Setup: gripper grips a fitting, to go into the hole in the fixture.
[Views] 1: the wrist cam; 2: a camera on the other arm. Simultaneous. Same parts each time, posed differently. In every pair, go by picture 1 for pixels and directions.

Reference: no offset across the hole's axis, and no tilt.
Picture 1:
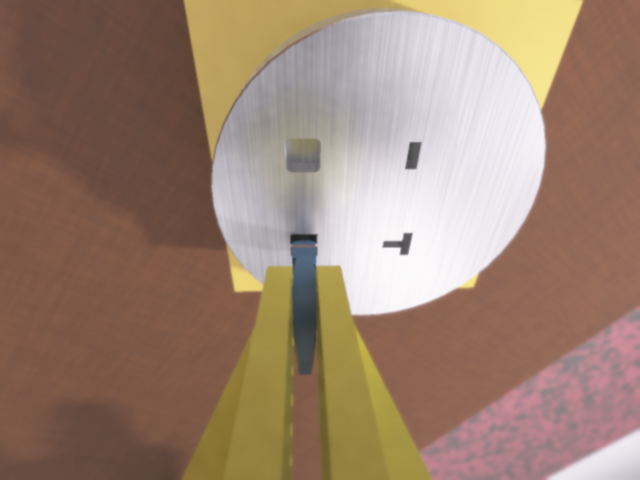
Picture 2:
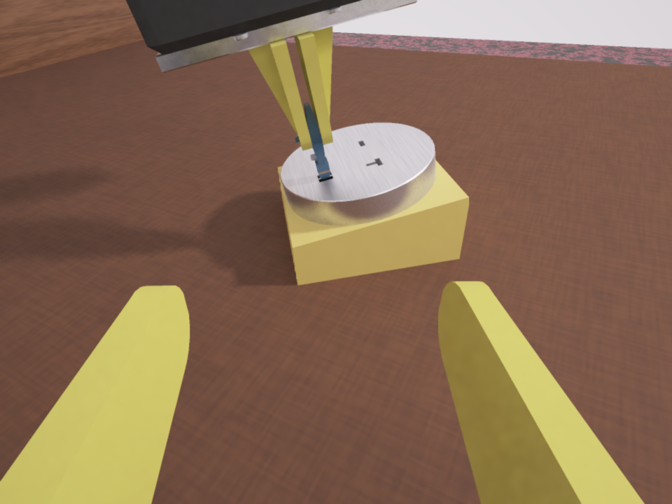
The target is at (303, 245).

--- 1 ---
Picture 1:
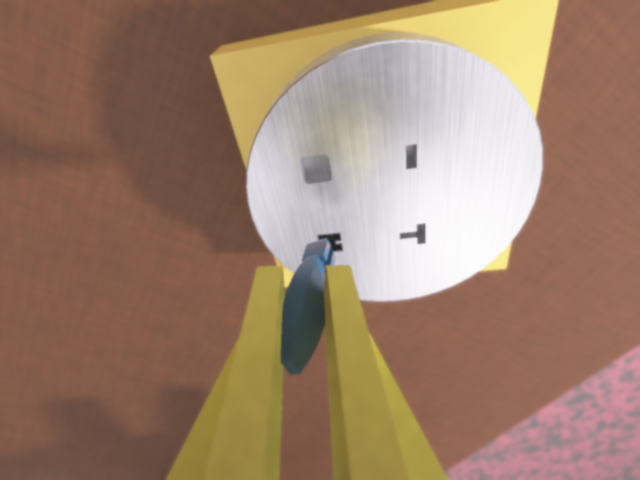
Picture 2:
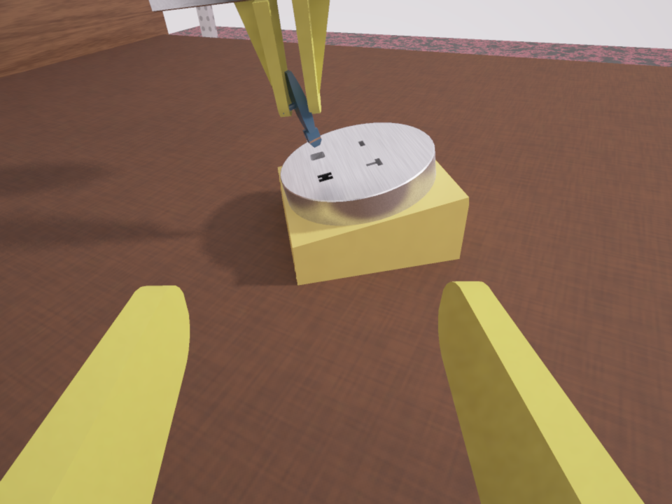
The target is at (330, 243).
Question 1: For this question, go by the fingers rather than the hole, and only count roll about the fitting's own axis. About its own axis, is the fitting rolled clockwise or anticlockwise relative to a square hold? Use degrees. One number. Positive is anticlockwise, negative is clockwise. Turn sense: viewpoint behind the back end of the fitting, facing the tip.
24.1
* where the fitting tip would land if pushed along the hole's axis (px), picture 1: (325, 217)

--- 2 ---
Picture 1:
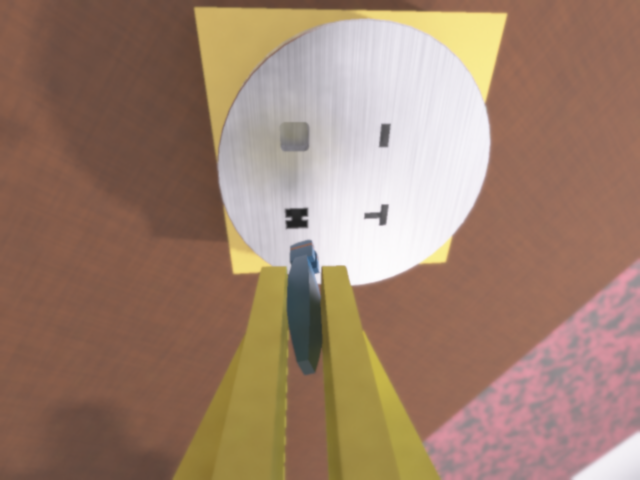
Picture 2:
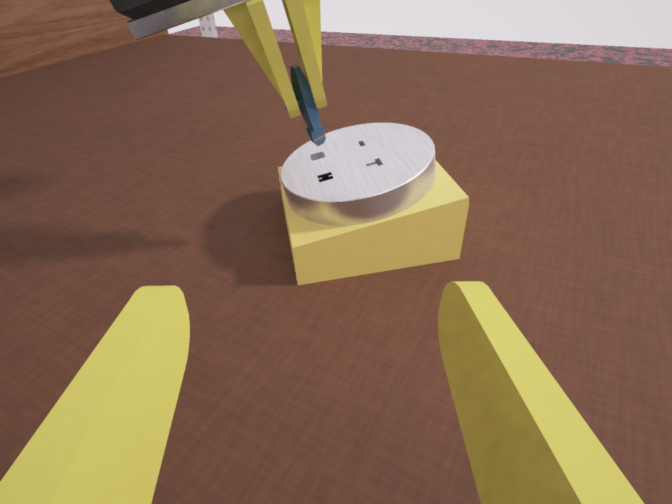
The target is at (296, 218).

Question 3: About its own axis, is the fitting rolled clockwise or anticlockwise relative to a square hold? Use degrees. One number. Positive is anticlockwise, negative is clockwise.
17.8
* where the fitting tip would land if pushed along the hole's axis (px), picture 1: (300, 215)

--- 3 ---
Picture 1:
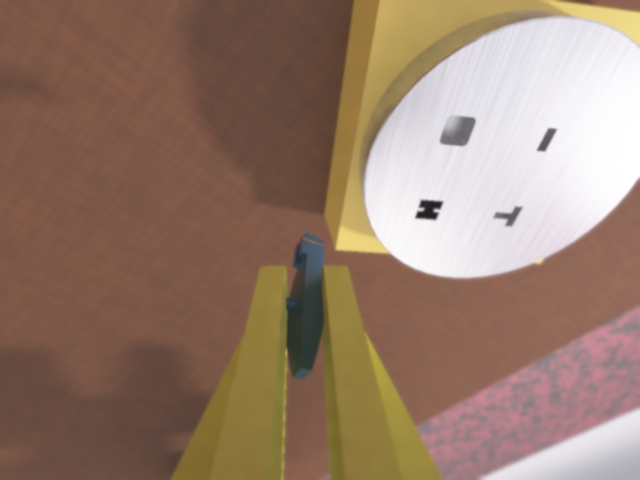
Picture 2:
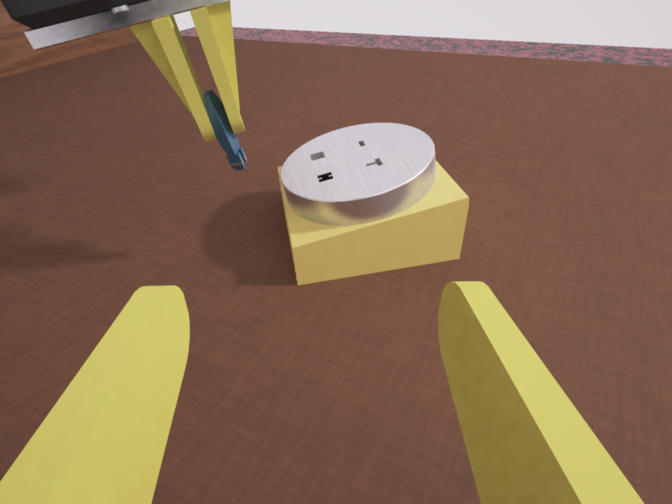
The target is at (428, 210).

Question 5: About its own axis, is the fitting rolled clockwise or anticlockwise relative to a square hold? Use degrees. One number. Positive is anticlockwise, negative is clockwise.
-23.9
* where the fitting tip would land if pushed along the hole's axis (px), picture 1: (309, 203)
